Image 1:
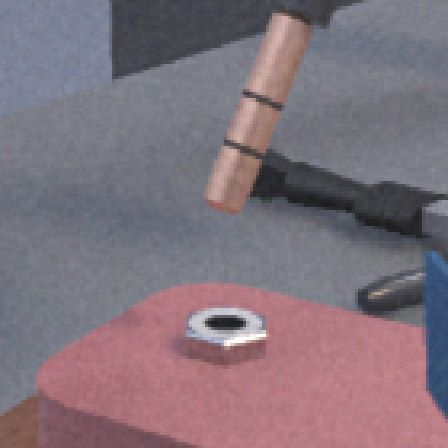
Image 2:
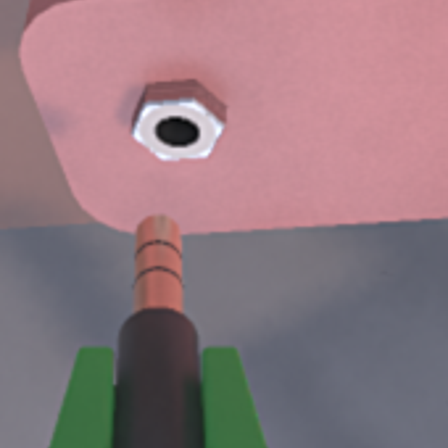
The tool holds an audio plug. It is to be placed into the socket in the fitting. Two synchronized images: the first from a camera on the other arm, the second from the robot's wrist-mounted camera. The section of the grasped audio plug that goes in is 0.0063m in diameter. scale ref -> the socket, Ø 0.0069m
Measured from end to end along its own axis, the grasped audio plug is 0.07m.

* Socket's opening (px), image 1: [225, 323]
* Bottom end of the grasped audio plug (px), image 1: [220, 209]
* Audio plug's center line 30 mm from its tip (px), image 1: [296, 15]
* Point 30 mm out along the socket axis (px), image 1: [228, 135]
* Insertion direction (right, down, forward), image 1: [0.00, 0.88, 0.48]
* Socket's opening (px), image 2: [177, 131]
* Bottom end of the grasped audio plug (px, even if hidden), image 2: [158, 232]
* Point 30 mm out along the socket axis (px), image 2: [158, 298]
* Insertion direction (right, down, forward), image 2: [0.09, -0.83, 0.55]
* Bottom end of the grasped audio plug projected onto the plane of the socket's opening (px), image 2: [169, 133]
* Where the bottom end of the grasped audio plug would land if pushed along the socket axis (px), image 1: [218, 321]
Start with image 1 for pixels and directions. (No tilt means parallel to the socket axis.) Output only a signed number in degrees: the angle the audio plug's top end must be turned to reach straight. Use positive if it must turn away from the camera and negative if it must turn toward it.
-17
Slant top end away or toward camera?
toward
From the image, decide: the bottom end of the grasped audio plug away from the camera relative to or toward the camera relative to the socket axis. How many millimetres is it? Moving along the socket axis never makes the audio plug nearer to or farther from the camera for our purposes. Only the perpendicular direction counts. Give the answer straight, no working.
Away, 1 mm
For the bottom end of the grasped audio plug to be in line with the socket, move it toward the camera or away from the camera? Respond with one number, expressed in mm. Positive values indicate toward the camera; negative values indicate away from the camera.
1
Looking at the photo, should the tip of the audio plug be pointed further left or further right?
It should be pointed further right.
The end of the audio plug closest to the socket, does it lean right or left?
It leans left.
